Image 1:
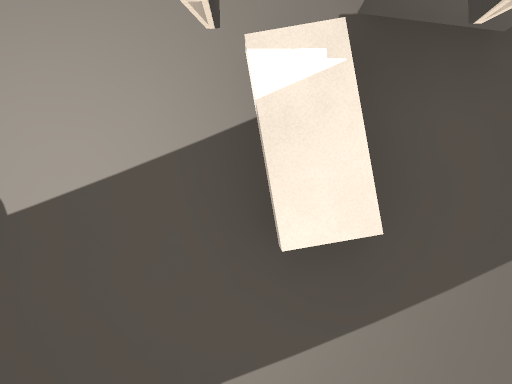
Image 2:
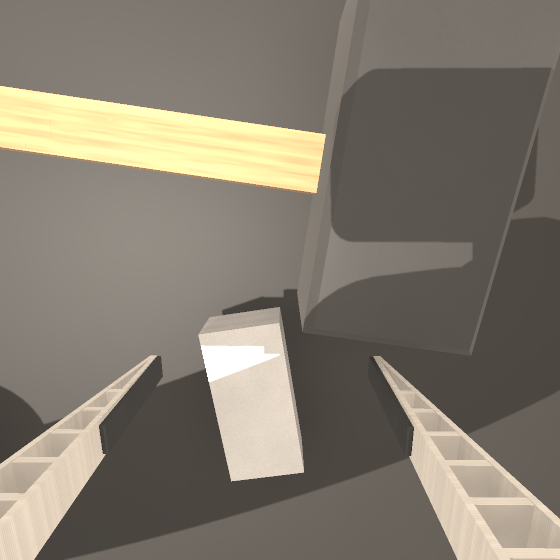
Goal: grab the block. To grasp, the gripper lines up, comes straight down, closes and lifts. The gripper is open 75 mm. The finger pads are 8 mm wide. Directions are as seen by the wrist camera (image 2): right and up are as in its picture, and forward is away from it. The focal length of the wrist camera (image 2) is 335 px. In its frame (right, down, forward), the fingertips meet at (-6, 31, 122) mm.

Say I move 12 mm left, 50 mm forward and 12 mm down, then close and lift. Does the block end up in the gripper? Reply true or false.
true

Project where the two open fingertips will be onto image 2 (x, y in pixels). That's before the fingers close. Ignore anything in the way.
(173, 364) and (319, 365)

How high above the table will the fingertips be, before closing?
2 mm

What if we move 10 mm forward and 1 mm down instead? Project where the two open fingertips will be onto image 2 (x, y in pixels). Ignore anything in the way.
(171, 363) and (361, 363)

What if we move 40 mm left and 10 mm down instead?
(53, 394) and (258, 395)
